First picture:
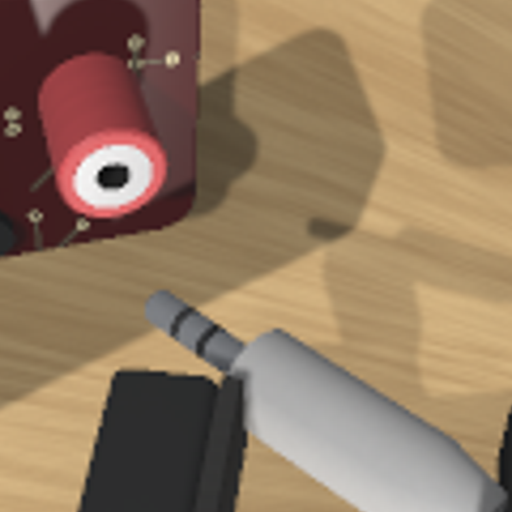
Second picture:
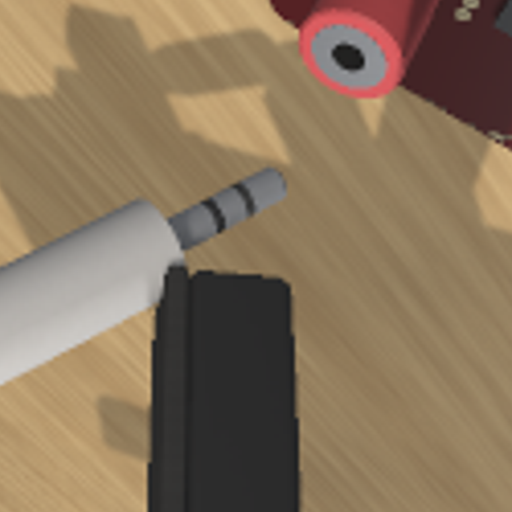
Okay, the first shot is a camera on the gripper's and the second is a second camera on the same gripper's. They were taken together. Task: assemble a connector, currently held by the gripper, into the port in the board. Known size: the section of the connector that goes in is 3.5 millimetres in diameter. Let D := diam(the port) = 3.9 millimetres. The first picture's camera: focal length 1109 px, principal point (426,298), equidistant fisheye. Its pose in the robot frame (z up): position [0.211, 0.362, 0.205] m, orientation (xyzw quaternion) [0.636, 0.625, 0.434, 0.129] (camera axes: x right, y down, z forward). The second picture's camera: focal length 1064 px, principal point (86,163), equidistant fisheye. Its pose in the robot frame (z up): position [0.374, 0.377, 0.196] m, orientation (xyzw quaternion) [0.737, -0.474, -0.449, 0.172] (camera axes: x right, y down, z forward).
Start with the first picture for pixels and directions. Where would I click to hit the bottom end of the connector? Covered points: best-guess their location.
(154,303)

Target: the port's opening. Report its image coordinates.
(113,176)

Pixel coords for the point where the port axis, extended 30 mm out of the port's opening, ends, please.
(181,385)

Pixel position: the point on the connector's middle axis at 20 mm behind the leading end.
(306,407)

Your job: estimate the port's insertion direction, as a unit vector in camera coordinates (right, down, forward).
[-0.39, -0.71, 0.59]

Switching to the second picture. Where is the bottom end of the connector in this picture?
(279,180)

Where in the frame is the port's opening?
(348,57)

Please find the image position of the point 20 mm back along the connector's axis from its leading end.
(104,272)

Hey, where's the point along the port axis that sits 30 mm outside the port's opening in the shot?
(234,259)

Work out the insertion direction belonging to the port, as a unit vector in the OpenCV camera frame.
[0.50, -0.68, 0.54]

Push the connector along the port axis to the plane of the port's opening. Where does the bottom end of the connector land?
(348,57)

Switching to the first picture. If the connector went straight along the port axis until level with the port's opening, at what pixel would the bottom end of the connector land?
(113,176)

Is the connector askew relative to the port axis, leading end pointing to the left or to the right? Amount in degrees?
29° left

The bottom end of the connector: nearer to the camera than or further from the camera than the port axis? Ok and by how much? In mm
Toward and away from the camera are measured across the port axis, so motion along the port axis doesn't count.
0.0 mm

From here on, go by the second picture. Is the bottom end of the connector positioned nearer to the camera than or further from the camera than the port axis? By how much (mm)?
0.0 mm

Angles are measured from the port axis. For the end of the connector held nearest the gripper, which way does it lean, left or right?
left

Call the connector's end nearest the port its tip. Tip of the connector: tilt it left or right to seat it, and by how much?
Left by 29°
